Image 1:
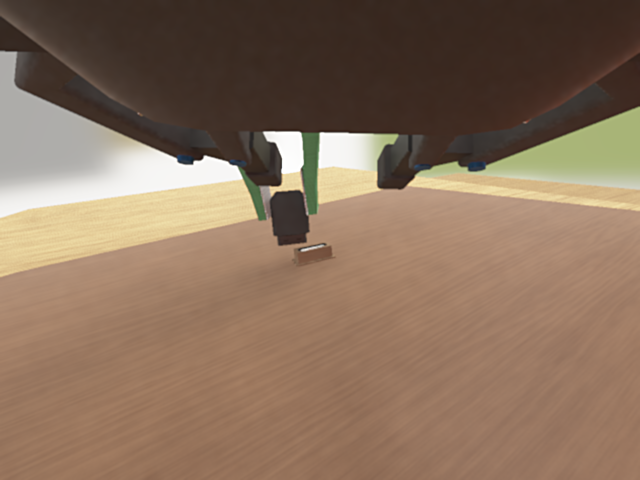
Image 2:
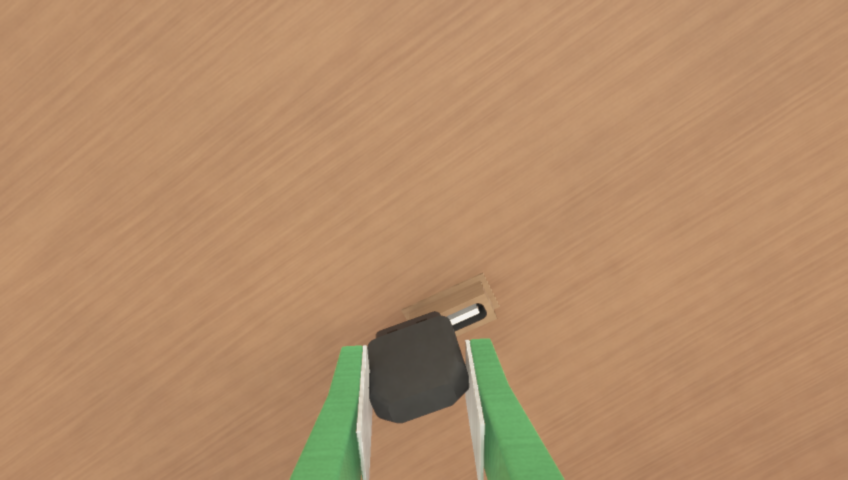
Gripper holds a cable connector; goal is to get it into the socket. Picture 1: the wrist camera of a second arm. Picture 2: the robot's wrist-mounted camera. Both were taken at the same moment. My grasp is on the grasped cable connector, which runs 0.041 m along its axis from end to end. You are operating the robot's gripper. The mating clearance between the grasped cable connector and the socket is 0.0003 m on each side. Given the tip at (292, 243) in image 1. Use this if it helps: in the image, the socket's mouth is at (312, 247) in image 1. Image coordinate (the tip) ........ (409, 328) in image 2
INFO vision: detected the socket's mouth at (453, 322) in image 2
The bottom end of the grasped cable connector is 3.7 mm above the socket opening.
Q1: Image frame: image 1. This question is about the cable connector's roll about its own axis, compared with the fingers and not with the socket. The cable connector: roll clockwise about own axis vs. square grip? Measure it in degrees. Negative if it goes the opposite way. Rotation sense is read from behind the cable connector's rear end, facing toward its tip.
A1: -16
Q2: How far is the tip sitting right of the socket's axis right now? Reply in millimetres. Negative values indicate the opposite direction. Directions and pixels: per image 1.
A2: -15
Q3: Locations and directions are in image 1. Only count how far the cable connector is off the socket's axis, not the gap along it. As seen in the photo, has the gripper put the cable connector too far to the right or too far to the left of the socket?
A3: It has put it too far to the left.
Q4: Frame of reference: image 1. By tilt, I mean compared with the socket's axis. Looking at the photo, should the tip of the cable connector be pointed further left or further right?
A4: It should be pointed further right.
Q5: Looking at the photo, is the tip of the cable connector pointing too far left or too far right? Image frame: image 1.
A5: It's pointing too far left.
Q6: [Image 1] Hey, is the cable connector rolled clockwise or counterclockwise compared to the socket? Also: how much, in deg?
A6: Clockwise, 7°
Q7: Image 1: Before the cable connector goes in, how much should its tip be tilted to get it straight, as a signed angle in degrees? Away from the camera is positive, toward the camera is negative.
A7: +3°
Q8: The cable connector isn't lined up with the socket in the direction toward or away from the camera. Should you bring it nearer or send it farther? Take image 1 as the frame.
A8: Nearer
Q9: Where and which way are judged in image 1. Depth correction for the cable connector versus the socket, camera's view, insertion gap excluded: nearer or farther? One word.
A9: nearer
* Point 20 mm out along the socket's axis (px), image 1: (309, 222)
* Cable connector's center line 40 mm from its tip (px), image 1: (287, 192)
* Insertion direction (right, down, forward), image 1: [0.10, 0.94, 0.34]
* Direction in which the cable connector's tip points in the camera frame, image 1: [0.06, 0.96, 0.28]
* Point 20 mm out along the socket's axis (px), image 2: (461, 357)
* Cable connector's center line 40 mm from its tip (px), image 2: (422, 401)
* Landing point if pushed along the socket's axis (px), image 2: (408, 322)
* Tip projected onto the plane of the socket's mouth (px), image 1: (293, 247)
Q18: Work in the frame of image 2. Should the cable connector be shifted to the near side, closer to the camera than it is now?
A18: No
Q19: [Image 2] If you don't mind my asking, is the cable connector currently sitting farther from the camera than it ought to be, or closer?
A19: closer
